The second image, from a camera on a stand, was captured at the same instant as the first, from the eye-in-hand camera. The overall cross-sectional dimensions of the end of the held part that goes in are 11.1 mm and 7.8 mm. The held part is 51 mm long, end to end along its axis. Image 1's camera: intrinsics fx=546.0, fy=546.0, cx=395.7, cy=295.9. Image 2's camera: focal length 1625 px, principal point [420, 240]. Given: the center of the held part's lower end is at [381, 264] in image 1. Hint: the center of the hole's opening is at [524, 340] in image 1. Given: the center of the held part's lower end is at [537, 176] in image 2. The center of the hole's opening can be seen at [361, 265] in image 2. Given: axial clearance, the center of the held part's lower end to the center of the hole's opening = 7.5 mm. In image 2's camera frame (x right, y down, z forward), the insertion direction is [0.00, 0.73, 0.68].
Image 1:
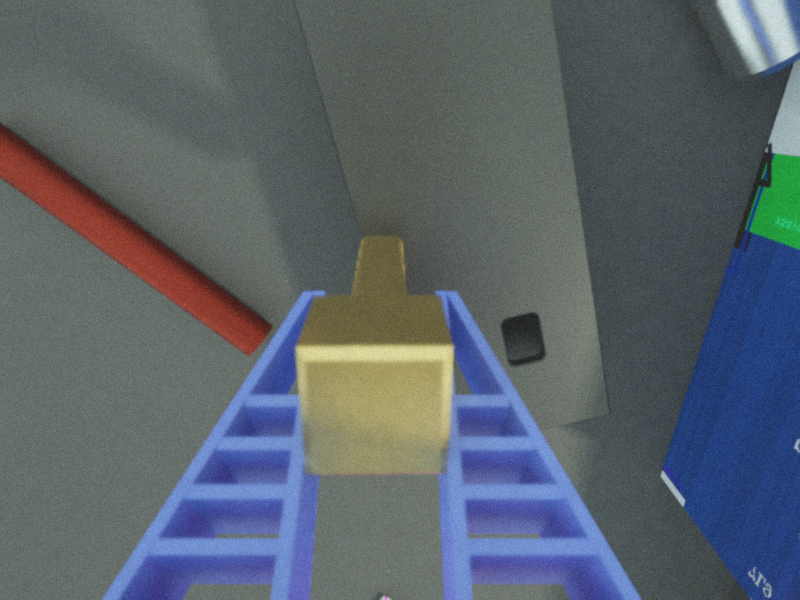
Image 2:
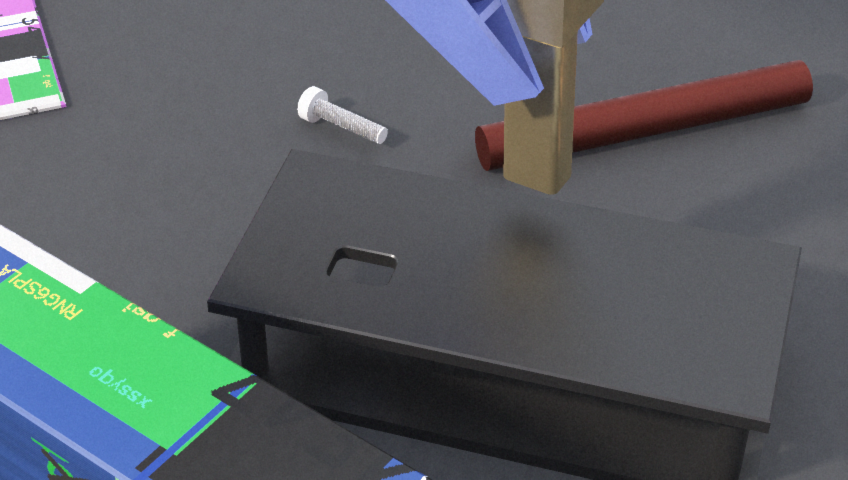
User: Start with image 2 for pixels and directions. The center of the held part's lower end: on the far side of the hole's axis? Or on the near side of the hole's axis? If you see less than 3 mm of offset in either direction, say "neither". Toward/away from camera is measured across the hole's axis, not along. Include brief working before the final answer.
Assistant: Image 2: leading end at [537, 176], hole at [361, 265]
Image 1: leading end at [381, 264], hole at [524, 340]
Let g be the gap along the axis, d the offset away from image 2's camera, and s the offset to the right in image 2
s ≈ 31.5 mm
In image 2 it looks 15.5 mm out along the axis: 0.72 g + 0.69 d - 0.05 s = 15.5
In image 1 it looks -16.0 mm across the axis (right is positive): -1.0 d + 0.03 s = -16.0
Solving: g = 7.5 mm, d = 16.9 mm
So: Far side
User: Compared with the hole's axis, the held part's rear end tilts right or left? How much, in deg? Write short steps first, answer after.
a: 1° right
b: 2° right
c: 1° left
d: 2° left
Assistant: Leading end at [537, 176]
30 mm back along its center line: [541, 40]
If it were straight, that would be at [546, 42]
The difference has a component of 5.2 px left
At about 5.85 px/mm, that's 5.2 / 5.85 = 0.9 mm
Its rear end leans asin(0.9 / 30) = 2° that way, so its leading end points right
So: d
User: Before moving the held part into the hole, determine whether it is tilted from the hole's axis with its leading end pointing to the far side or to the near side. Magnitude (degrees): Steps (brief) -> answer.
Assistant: If it were straight, the held part would be seen about 50° from end-on
It's seen about 51° from end-on
Its rear end leans 51 - 50 = 1° to the far side, so its leading end points to the near side
So: Near side, 1°
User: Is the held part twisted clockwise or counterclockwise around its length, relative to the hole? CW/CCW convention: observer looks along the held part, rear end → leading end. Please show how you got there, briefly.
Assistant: Across its leading end, its midline runs from [510, 166] to [564, 185]
Matched to the hole, that would run from [507, 171] to [567, 180]
So it's rolled about 14° clockwise
So: Clockwise
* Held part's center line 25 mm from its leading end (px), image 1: [379, 317]
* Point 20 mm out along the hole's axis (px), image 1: [550, 385]
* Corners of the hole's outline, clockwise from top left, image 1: [500, 320], [538, 311], [547, 359], [510, 367]
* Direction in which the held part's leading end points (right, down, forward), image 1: [-0.01, -0.37, 0.93]
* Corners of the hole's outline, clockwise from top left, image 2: [338, 244], [399, 257], [385, 287], [324, 274]
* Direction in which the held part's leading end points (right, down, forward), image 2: [0.03, 0.75, 0.66]
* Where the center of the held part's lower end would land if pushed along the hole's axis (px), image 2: [535, 206]
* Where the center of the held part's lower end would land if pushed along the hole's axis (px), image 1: [382, 253]
